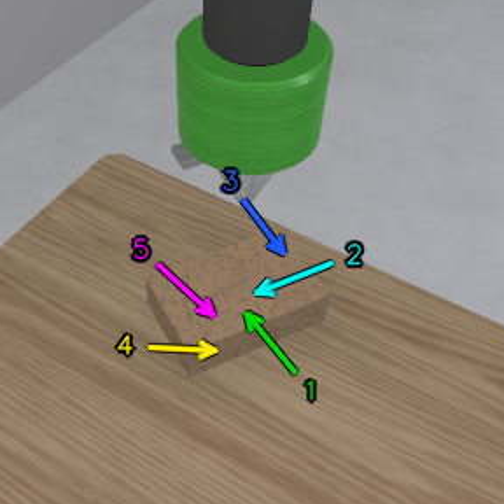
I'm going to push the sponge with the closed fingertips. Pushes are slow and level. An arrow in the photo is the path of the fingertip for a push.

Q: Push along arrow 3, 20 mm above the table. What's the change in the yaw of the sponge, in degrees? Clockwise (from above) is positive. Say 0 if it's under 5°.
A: 15
